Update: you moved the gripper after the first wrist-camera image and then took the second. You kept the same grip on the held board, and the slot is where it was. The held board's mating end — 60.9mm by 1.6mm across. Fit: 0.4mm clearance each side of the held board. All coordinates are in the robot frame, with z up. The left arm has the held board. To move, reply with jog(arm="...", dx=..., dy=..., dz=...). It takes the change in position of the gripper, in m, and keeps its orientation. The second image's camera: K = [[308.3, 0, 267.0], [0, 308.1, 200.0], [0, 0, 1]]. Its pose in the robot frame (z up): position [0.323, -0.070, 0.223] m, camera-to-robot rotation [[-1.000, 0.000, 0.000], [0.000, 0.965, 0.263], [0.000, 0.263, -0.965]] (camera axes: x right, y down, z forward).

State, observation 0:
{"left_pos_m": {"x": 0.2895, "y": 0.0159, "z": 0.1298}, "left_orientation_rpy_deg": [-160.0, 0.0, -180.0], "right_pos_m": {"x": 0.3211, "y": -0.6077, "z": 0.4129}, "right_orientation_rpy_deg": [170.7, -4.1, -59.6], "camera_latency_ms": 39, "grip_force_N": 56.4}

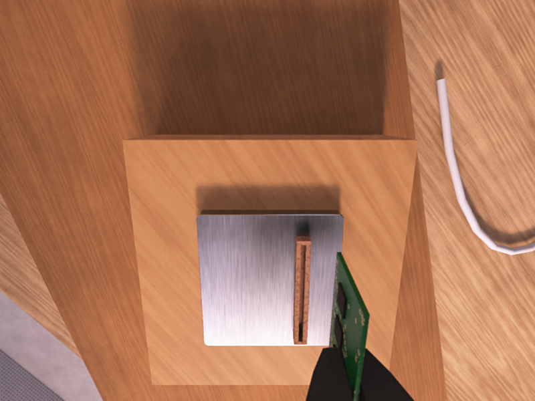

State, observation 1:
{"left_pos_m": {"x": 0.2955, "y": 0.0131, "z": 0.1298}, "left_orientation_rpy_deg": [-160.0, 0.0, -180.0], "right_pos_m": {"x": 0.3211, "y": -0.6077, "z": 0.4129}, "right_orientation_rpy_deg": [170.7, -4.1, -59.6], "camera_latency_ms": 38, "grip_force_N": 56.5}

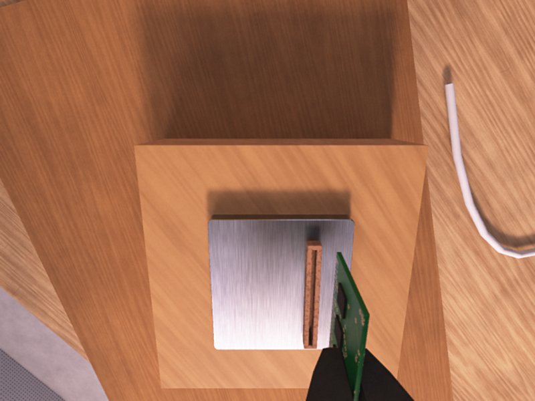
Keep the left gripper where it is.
jog(arm="left", dx=0.0000, dy=0.0000, dz=0.0000)
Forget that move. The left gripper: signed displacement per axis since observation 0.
{"x": 0.0060, "y": -0.0028, "z": 0.0000}
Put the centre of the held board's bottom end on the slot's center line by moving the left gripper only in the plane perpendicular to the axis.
jog(arm="left", dx=0.0013, dy=0.0213, dz=0.0000)
